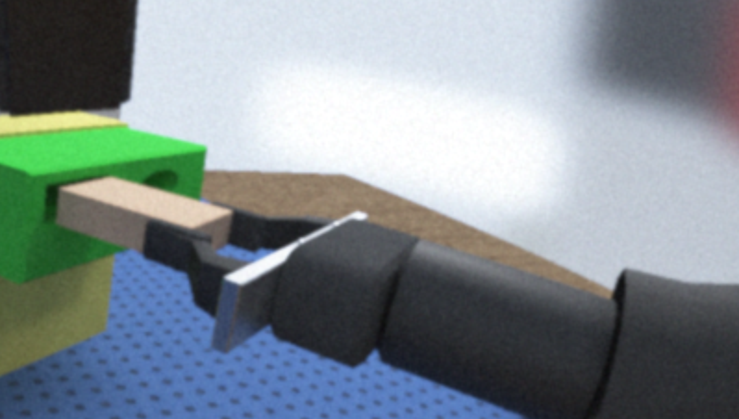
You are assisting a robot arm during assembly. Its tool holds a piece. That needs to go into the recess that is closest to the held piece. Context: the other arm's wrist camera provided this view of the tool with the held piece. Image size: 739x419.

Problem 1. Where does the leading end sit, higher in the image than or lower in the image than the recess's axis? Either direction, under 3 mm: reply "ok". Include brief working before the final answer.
Leading end at (84, 199), recess at (77, 200)
Gap along the axis ≈ 1.4 mm
Pushed straight in, it lands at (81, 198)
Its miss has a component of 3.2 px up in the image
Scale that way ≈ 2.29 px/mm
Offset = 3.2 / 2.29 = 1.4 mm
Answer: ok

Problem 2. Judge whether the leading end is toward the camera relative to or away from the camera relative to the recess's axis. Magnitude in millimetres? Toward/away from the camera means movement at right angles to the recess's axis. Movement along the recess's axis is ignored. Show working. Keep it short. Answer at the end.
Leading end at (84, 199), recess at (77, 200)
Gap along the axis ≈ 1.4 mm
Pushed straight in, it lands at (81, 198)
Its miss has a component of 3.2 px away from the camera
Scale that way ≈ 1.44 px/mm
Offset = 3.2 / 1.44 = 2.2 mm
Answer: Away, 2.2 mm

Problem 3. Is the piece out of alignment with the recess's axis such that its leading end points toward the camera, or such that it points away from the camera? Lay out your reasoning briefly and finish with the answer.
Leading end at (84, 199)
30 mm back along its center line: (141, 216)
If it were straight, that would be at (138, 217)
The difference has a component of 2.6 px away from the camera
At about 1.35 px/mm, that's 2.6 / 1.35 = 1.9 mm
Its back end leans asin(1.9 / 30) = 4° that way, so its leading end points toward the camera
Answer: Toward

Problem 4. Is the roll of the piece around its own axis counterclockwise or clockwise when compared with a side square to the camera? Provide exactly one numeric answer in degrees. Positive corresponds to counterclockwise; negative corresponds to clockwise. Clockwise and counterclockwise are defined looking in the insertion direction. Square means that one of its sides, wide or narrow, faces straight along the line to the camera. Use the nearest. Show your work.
Across its leading end, its midline runs from (82, 215) to (85, 183)
Square to the camera, that would run from (79, 215) to (89, 183)
So it's rolled about 19° counterclockwise
Answer: 19
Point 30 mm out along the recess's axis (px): (132, 218)
